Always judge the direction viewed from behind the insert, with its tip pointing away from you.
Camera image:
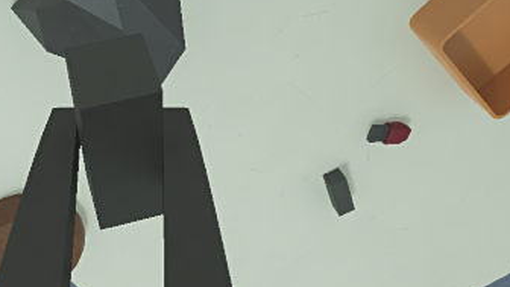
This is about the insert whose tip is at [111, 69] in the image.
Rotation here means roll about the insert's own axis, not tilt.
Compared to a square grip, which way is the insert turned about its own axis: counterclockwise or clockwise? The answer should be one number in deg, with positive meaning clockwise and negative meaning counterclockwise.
15.2

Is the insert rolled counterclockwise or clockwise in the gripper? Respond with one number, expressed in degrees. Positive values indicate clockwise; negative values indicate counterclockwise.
15.2
